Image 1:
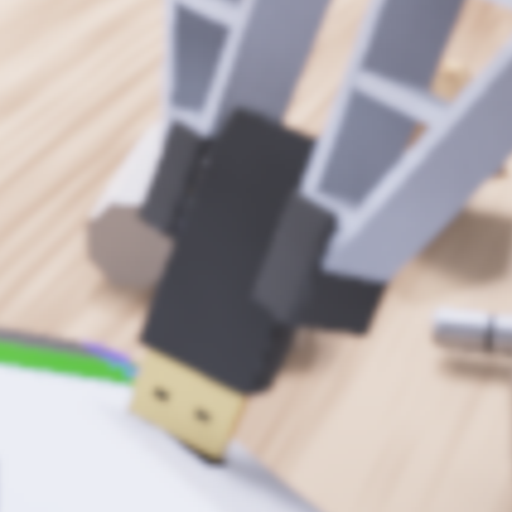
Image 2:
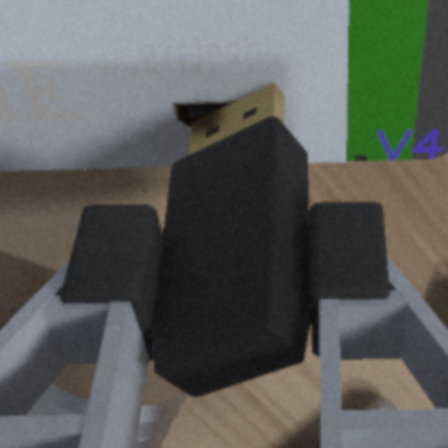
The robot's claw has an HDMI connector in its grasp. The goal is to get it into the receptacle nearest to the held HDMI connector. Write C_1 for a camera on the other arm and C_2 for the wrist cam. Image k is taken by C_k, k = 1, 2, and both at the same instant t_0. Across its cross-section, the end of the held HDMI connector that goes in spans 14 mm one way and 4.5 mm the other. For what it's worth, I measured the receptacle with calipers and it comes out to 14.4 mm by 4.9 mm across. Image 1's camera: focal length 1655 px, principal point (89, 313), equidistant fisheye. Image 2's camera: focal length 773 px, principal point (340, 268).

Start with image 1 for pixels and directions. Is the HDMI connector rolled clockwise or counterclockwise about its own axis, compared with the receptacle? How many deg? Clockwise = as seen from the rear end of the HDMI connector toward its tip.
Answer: 30° counterclockwise
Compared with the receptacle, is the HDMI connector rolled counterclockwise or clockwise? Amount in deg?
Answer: 30° counterclockwise
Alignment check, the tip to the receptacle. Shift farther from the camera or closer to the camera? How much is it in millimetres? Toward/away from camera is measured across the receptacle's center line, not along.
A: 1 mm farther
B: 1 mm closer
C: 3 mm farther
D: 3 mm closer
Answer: B
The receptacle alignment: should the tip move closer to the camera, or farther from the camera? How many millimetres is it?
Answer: 1 mm closer
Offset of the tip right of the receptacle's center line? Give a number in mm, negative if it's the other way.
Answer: -2
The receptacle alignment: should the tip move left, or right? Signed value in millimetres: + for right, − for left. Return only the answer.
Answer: +2
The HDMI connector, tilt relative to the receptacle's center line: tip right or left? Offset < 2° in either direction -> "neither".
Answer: neither
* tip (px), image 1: (177, 433)
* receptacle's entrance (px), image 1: (189, 442)
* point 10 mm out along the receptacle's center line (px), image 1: (217, 370)
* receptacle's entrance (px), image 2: (228, 116)
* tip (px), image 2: (241, 112)
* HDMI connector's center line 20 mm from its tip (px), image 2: (236, 219)
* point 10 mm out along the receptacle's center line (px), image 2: (224, 165)
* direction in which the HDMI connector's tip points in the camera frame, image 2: [-0.04, -0.79, 0.61]
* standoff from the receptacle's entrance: 0 mm
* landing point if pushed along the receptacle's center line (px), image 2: (241, 111)
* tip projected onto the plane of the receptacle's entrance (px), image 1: (176, 434)
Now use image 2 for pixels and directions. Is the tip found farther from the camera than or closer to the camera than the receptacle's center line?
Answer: closer
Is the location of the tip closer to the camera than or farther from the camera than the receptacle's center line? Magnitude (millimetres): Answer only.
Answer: 1 mm closer
